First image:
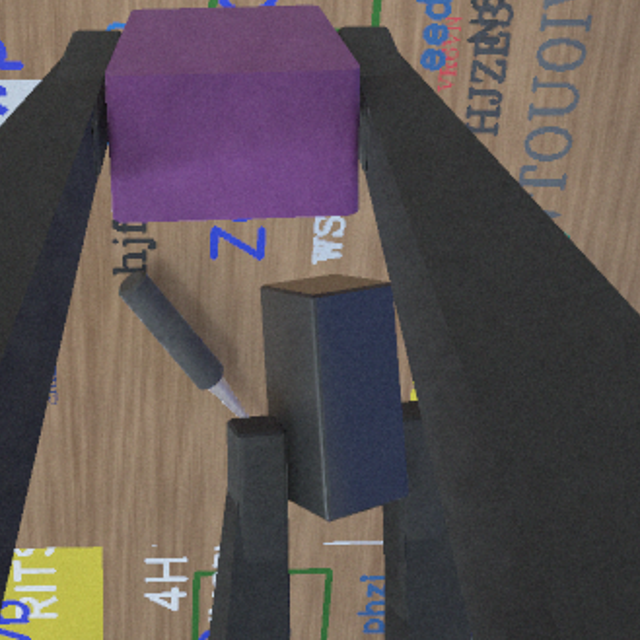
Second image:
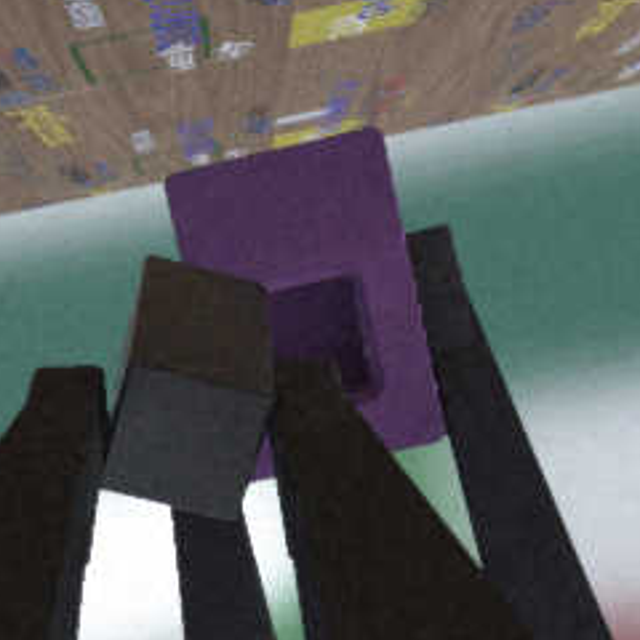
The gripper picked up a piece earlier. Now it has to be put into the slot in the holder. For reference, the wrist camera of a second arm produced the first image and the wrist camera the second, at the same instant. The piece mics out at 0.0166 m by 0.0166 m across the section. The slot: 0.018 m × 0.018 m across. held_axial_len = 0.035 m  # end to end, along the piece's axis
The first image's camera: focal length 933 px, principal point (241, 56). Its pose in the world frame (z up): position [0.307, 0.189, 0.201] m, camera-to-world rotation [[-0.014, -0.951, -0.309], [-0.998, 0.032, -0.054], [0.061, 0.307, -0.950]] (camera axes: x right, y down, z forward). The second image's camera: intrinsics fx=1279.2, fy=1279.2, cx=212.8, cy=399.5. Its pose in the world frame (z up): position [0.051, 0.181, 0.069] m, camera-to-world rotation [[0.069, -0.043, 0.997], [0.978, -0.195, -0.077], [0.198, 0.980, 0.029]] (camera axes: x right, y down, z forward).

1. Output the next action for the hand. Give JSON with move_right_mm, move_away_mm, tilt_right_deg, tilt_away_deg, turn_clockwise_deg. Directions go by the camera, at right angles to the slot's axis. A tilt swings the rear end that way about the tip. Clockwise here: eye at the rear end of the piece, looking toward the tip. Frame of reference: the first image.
{"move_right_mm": -13.4, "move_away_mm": -9.2, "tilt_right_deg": -3, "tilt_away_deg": 18, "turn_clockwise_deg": -29}
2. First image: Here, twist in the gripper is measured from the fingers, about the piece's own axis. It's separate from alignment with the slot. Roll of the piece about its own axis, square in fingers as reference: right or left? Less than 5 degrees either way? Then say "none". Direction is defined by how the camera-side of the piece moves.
right
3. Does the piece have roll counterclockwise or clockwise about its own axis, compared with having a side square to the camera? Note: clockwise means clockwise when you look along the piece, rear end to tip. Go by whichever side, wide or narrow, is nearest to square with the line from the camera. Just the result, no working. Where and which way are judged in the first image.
clockwise
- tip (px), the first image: (325, 283)
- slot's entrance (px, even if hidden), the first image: (240, 170)
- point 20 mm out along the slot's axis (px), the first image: (243, 289)
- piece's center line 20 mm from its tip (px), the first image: (333, 405)
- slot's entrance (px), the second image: (305, 345)
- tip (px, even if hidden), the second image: (191, 324)
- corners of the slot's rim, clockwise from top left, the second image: (234, 300), (350, 274), (375, 390), (260, 415)
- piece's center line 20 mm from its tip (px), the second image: (187, 388)
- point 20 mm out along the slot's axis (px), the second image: (307, 357)
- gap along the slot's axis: 24 mm
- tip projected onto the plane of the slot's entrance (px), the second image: (202, 313)
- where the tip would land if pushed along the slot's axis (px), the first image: (325, 151)
